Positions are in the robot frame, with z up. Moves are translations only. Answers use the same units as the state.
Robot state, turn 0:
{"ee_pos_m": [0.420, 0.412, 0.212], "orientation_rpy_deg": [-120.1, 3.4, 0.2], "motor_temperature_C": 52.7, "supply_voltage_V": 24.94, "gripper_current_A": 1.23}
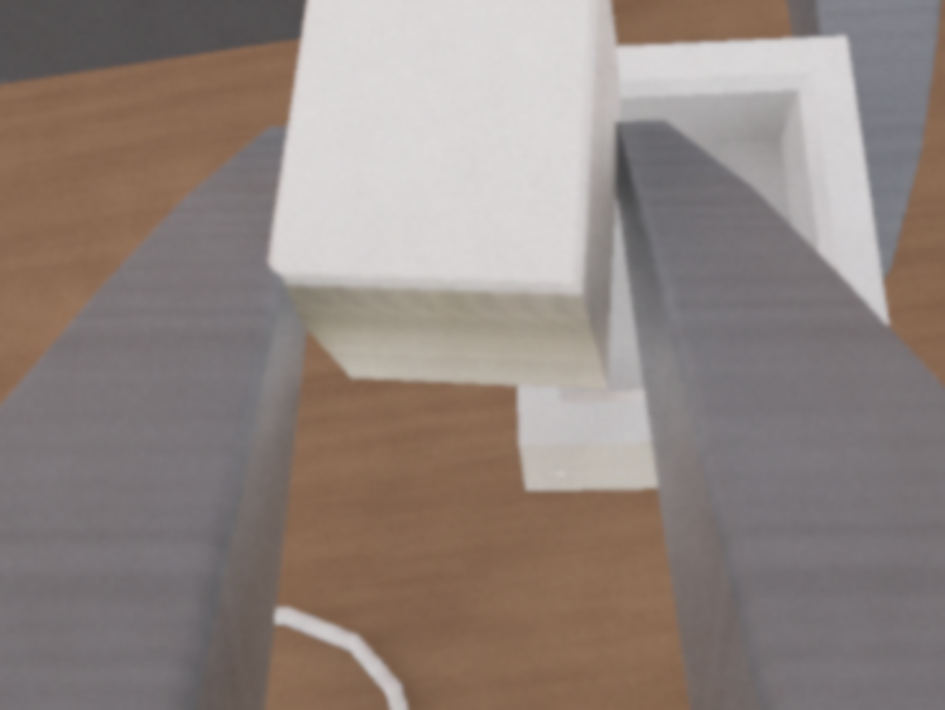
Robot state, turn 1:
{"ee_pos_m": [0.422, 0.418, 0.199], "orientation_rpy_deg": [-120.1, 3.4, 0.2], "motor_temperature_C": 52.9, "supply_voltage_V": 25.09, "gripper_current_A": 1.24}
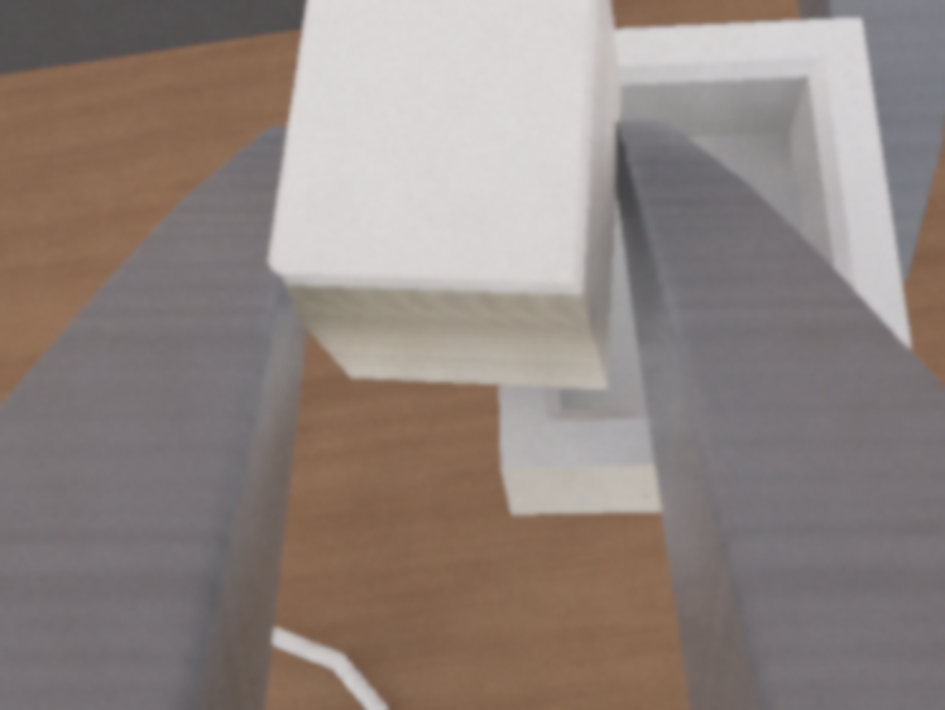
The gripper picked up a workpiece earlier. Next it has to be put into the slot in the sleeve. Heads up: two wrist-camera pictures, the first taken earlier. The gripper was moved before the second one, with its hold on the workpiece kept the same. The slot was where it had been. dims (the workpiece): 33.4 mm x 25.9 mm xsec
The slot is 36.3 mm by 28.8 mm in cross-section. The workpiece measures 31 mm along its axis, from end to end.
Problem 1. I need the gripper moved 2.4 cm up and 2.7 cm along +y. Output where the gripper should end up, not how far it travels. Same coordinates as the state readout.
[0.422, 0.445, 0.223]

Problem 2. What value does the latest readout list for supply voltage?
25.09 V

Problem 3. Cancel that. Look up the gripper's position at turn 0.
[0.420, 0.412, 0.212]
